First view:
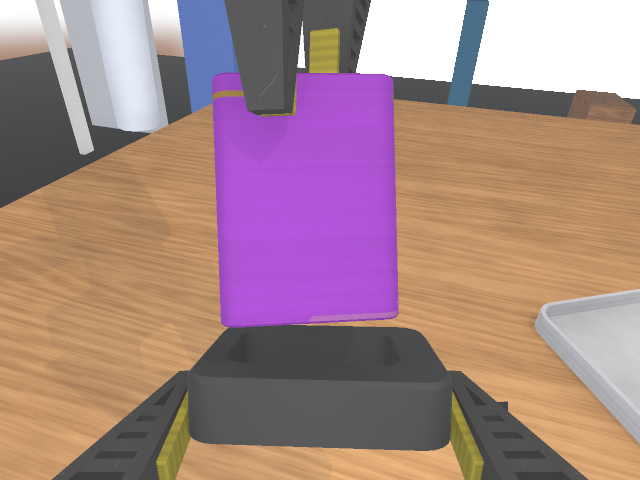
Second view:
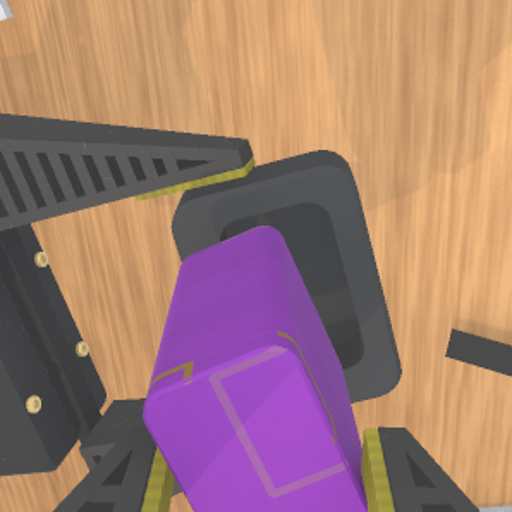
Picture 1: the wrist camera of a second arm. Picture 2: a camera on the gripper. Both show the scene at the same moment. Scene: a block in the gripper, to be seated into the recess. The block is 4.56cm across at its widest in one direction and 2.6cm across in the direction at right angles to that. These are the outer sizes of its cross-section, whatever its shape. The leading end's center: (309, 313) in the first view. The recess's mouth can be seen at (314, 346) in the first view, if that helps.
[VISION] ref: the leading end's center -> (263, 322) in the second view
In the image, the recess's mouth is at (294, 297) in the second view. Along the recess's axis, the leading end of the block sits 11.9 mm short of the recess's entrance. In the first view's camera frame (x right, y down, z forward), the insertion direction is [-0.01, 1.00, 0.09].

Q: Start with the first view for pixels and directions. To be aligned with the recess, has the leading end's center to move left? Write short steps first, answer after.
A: Leading end at (309, 313), recess at (314, 346)
Gap along the axis ≈ 11.9 mm
Pushed straight in, it lands at (308, 355)
Its miss has a component of 5.7 px left
Scale that way ≈ 3.48 px/mm
Offset = 5.7 / 3.48 = 1.6 mm
=> no
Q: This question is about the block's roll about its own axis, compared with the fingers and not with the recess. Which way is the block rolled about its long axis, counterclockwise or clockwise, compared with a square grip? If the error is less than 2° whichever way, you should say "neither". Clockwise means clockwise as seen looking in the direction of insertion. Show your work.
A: Across its leading end, its midline runs from (227, 317) to (387, 309)
Square in the fingers, that would run from (237, 310) to (389, 316)
So it's rolled about 24° counterclockwise
=> counterclockwise
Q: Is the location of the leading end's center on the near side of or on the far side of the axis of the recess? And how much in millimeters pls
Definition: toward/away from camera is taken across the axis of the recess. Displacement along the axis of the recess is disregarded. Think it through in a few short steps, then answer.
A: The first view: leading end at (309, 313), recess at (314, 346)
The second view: leading end at (263, 322), recess at (294, 297)
Let g be the gap along the axis, d the offset away from the first view's camera, and s the offset to the right in the first view
s ≈ -1.6 mm
In the first view it looks 8.7 mm out along the axis: 0.94 g + 0.33 d = 8.7
In the second view it looks -7.7 mm across the axis (right is positive): 0.96 d + 0.27 s = -7.7
Solving: g = 11.9 mm, d = -7.6 mm
=> 7.6 mm to the near side
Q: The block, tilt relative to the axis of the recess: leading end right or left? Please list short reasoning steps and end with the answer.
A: Leading end at (309, 313)
50 mm back along its center line: (303, 130)
If it were straight, that would be at (310, 128)
The difference has a component of 7.3 px left
At about 3.72 px/mm, that's 7.3 / 3.72 = 2.0 mm
Its tail end leans asin(2.0 / 50) = 2° that way, so its leading end points right
=> right
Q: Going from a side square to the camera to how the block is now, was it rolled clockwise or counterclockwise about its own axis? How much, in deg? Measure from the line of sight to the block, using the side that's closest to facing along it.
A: 4° counterclockwise
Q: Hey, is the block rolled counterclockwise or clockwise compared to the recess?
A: counterclockwise
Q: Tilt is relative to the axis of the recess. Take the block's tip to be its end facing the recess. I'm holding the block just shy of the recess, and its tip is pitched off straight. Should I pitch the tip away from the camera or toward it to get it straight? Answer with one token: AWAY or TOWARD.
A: AWAY
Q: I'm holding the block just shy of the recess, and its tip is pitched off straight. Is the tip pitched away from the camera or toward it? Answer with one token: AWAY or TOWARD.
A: TOWARD
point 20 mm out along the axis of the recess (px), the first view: (315, 279)
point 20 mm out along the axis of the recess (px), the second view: (295, 336)
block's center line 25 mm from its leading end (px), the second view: (265, 374)
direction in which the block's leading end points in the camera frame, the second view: [-0.05, -0.27, 0.96]
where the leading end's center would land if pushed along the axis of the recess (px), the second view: (264, 300)
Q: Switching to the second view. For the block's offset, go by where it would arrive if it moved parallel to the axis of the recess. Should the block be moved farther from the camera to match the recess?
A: No
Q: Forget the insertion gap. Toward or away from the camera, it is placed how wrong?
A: Too far away from the camera
